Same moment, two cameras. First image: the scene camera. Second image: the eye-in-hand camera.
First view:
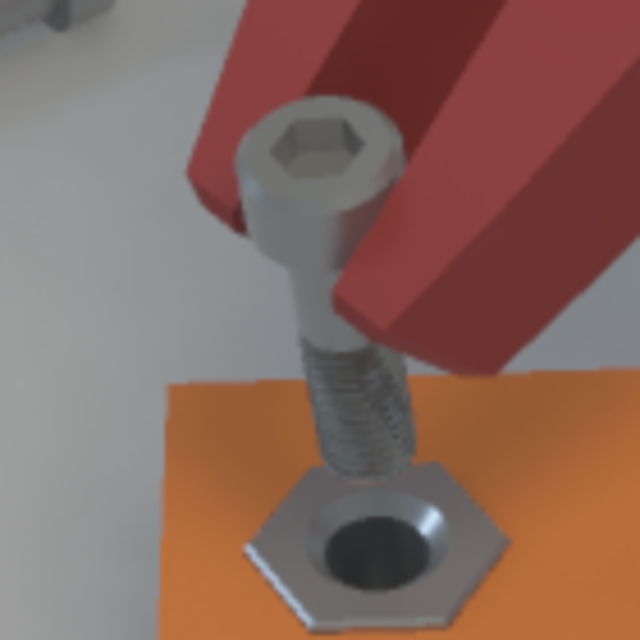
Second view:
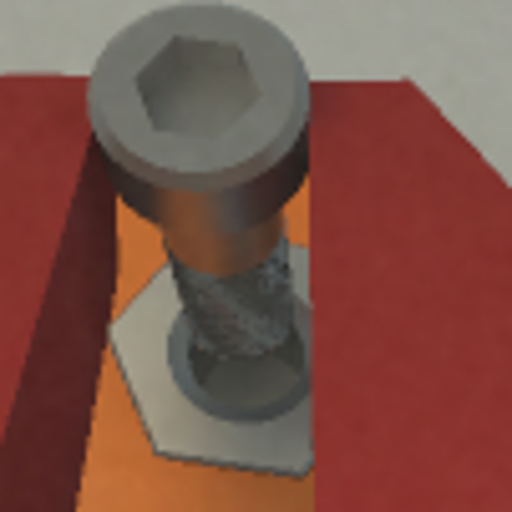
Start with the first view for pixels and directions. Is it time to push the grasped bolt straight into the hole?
Not yet. Tilt the grasped bolt's top 5 deg right and 6 deg farther from the camera, pivoting on its tip. Then push it straight in.
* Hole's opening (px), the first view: (376, 540)
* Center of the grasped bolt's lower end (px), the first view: (368, 449)
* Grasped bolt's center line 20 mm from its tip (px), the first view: (339, 277)
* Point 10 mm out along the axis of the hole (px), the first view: (372, 450)
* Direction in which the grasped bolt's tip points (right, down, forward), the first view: [0.14, 0.68, 0.72]
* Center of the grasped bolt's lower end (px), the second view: (240, 312)
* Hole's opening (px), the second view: (245, 350)
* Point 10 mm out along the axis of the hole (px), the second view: (240, 318)
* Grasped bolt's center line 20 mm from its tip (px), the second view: (217, 194)
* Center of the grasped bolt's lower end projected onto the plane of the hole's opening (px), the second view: (245, 345)
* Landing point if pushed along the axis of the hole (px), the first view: (373, 542)

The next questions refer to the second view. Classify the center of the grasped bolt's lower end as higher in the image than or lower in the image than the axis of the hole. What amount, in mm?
0.4 mm higher
